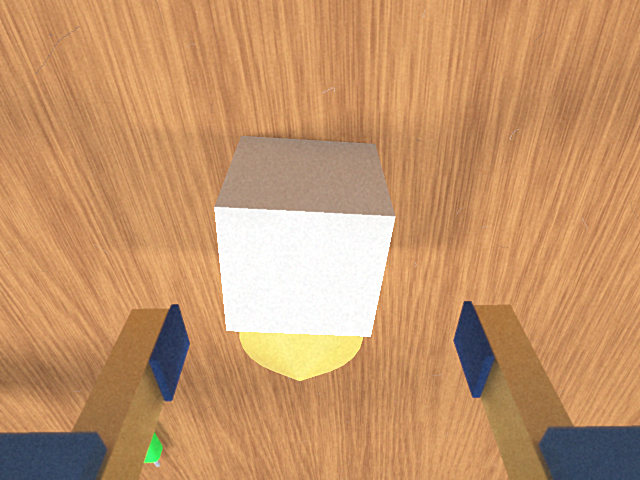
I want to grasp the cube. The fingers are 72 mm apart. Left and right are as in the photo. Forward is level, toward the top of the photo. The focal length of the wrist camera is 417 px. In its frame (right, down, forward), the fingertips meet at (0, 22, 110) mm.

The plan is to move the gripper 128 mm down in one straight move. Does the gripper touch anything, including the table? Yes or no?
Yes
